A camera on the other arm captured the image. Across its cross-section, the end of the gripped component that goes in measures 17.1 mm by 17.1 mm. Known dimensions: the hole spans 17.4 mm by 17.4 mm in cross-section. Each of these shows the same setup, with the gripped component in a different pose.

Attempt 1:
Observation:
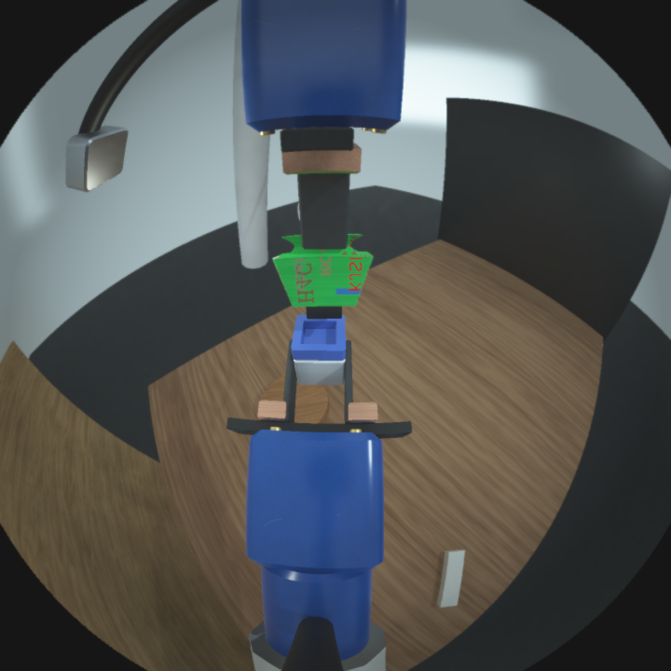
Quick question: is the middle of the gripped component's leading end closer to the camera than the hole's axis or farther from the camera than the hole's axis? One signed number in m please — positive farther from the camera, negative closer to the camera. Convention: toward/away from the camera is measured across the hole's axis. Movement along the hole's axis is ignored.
0.0045
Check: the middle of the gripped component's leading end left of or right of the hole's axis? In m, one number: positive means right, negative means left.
0.0033
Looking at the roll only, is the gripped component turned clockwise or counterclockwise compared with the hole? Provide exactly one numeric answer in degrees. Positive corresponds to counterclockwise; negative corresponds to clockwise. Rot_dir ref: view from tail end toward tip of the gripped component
0.0
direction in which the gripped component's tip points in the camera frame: [0.01, 0.91, 0.42]

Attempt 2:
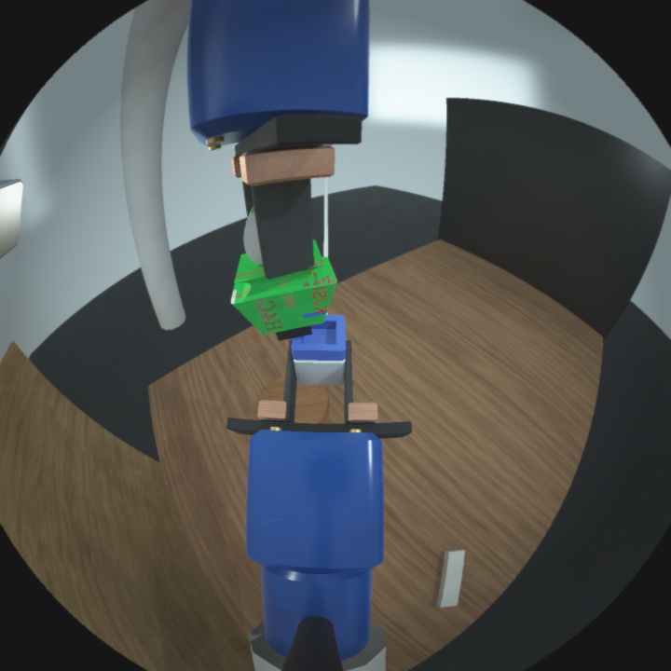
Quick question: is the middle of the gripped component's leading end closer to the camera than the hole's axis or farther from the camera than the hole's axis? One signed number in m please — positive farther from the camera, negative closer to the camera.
0.0021
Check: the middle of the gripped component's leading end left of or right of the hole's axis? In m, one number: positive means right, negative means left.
-0.0130
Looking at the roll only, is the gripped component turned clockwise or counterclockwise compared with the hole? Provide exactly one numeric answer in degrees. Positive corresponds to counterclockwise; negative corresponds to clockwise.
12.2
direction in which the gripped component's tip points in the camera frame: [0.06, 0.69, 0.72]

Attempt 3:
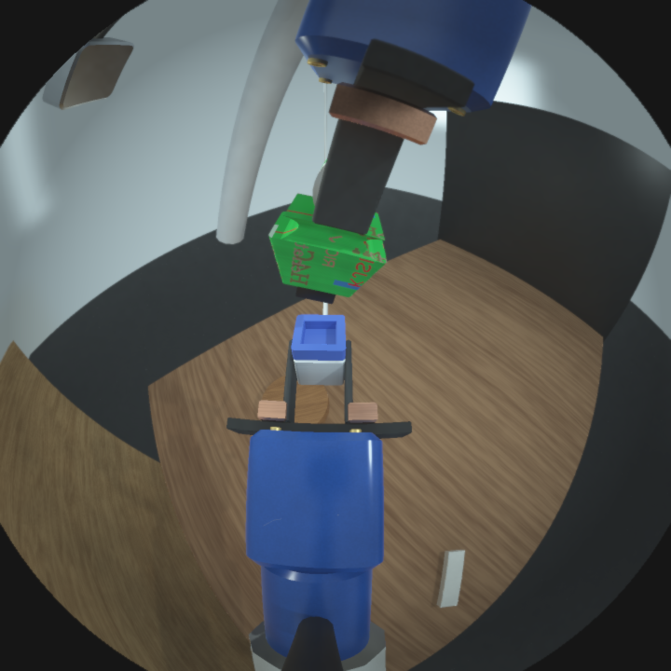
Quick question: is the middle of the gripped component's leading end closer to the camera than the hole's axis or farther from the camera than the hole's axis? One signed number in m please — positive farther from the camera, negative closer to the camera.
0.0047
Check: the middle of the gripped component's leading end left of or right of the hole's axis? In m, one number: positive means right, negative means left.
-0.0007
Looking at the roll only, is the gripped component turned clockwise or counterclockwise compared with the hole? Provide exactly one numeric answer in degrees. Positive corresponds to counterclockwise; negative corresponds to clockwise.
-1.6
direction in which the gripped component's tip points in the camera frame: [-0.25, 0.60, 0.76]

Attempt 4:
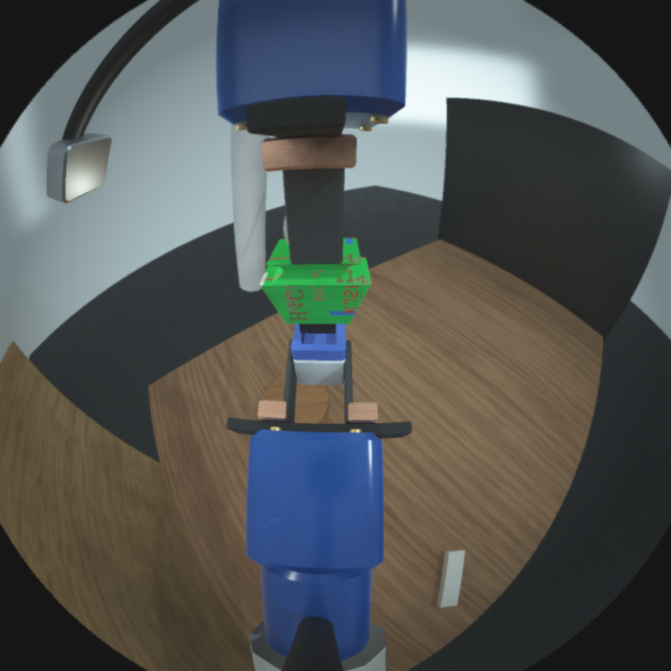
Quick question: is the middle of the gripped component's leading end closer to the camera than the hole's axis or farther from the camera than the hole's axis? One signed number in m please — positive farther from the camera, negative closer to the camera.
0.0000
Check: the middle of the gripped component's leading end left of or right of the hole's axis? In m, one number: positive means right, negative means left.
0.0000
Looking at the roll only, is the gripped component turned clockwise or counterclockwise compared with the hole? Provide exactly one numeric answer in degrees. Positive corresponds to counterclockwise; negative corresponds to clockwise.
0.0
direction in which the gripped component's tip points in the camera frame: [-0.01, 0.71, 0.70]

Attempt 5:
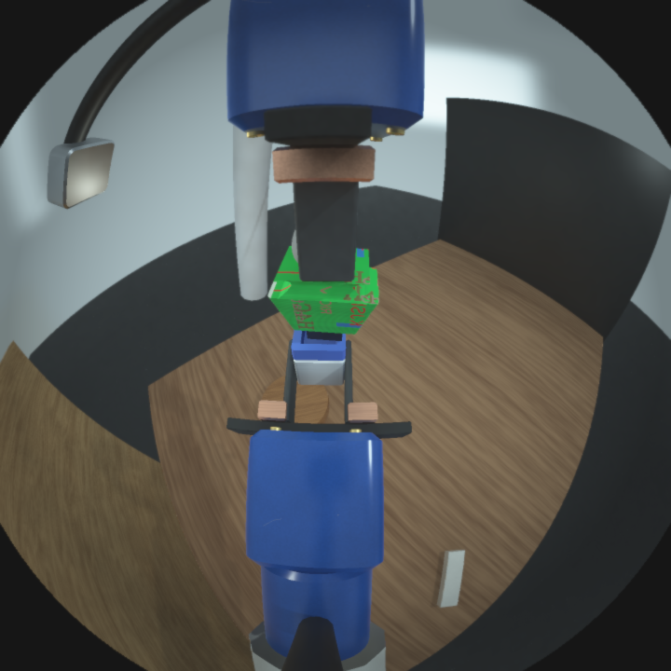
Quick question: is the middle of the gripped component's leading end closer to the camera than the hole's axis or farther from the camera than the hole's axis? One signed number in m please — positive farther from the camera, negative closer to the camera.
-0.0003
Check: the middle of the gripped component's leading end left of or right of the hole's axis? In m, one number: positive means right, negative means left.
0.0036
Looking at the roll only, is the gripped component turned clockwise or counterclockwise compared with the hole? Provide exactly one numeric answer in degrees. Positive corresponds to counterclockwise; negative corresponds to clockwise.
-4.4
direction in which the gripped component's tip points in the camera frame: [-0.01, 0.63, 0.78]

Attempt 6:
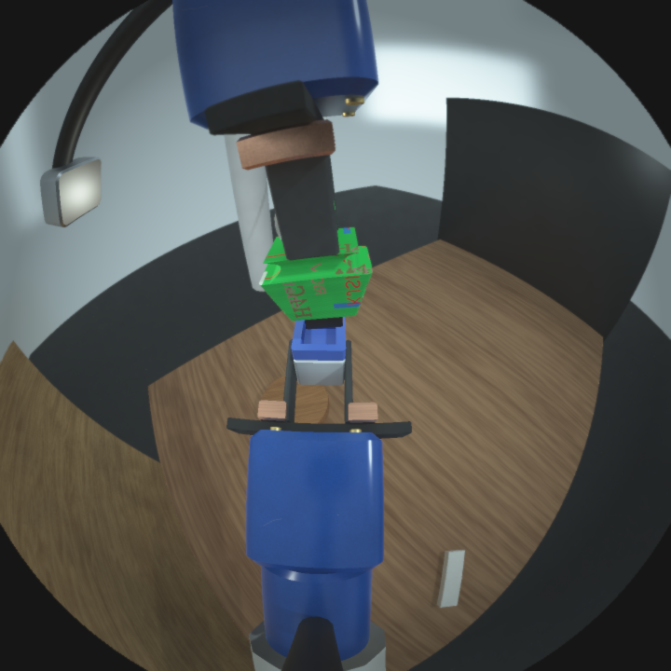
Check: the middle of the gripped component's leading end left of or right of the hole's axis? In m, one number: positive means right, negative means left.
0.0034
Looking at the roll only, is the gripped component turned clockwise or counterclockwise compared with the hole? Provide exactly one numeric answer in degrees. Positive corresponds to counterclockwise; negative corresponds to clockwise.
0.0
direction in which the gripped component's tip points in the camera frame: [0.11, 0.69, 0.72]

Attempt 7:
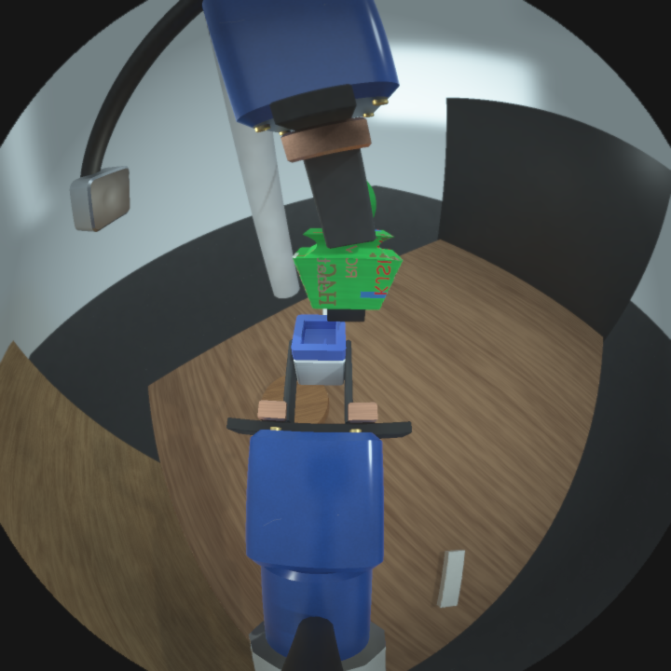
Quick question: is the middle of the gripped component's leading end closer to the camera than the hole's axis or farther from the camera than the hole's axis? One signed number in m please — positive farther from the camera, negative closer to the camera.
-0.0009
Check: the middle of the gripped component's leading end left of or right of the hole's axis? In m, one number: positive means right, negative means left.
0.0131
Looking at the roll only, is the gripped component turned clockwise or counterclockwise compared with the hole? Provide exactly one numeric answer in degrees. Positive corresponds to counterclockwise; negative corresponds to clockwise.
-0.8
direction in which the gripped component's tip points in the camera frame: [-0.01, 0.86, 0.51]

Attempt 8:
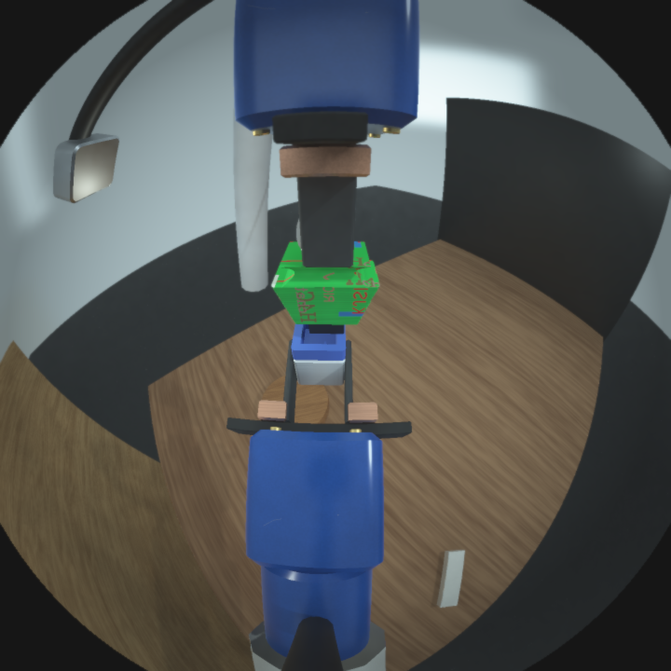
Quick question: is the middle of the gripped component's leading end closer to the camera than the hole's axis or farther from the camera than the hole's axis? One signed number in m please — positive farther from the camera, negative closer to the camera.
0.0022
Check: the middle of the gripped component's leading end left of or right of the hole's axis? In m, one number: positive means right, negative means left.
0.0042
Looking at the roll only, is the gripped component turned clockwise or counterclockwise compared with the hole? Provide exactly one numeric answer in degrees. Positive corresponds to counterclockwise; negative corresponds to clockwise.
0.0
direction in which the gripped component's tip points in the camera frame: [-0.01, 0.71, 0.70]
